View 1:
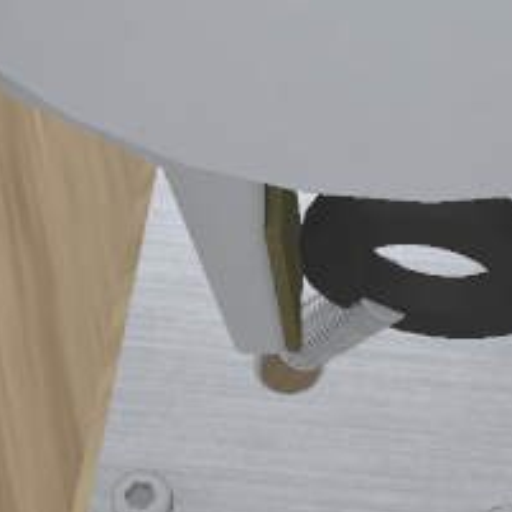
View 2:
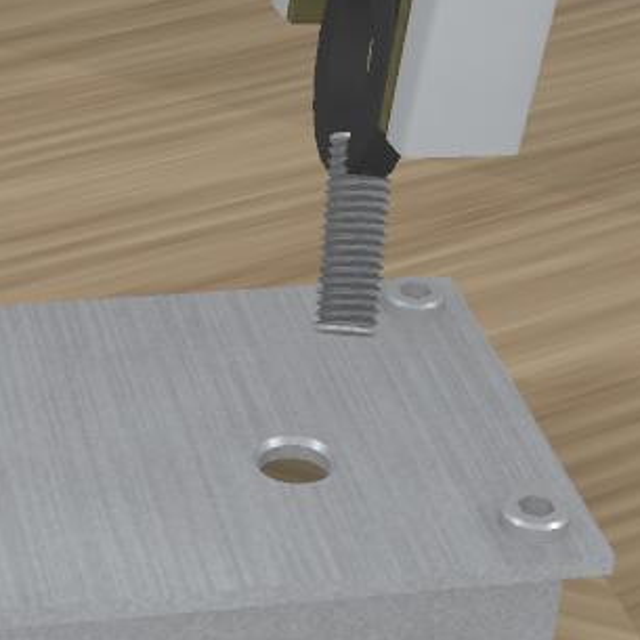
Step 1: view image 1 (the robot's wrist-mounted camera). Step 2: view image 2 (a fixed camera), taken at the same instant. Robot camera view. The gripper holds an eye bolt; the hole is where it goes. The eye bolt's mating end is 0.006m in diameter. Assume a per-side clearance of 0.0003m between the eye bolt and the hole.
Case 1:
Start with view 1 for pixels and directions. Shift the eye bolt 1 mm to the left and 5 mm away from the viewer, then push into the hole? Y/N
No. Tilt the eye bolt's back end 29 degrees to the left and 20 degrees away from the viewer, pivoting on its bottom. Then make that move, and slide it straight in.
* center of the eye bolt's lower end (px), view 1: [300, 342]
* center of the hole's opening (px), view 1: [289, 363]
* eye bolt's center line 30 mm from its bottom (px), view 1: [464, 240]
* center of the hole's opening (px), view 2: [294, 459]
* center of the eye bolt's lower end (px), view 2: [345, 333]
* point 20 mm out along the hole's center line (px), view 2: [311, 264]
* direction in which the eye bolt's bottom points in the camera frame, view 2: [-0.09, 1.00, 0.00]
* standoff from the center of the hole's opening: 11 mm
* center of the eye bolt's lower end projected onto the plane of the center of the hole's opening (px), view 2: [335, 439]
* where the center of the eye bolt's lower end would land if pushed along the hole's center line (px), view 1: [309, 402]

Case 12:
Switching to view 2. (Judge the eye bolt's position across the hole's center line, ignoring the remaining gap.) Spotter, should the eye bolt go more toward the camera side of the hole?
Yes

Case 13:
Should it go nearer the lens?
Yes
